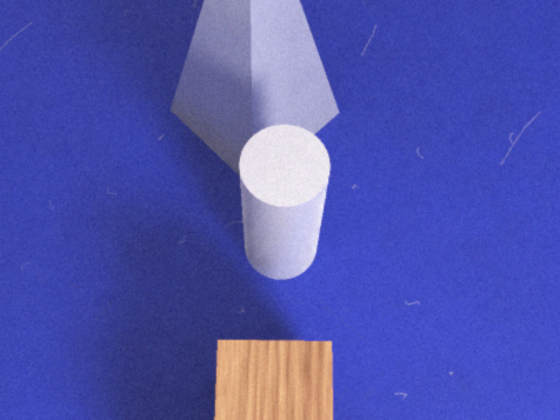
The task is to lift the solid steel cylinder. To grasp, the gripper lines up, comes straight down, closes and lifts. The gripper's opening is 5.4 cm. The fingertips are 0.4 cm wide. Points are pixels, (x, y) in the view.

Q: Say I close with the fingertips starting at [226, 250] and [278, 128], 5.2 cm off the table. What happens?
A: It slips out as the fingers close.
